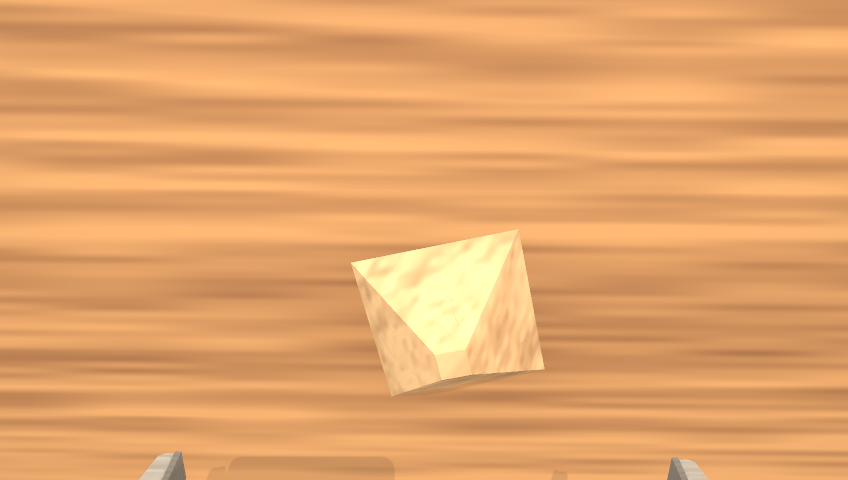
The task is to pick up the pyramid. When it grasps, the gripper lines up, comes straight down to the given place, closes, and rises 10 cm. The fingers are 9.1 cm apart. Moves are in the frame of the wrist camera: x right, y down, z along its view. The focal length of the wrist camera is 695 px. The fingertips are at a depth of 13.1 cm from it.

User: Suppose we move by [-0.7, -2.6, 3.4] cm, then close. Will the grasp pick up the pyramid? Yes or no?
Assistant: No

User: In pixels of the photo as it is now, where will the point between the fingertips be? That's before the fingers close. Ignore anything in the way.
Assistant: [396, 308]

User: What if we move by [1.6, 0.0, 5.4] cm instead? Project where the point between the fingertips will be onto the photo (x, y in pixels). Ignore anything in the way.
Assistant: [484, 400]

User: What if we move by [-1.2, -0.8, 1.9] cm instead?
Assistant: [371, 400]

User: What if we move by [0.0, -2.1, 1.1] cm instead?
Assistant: [425, 345]
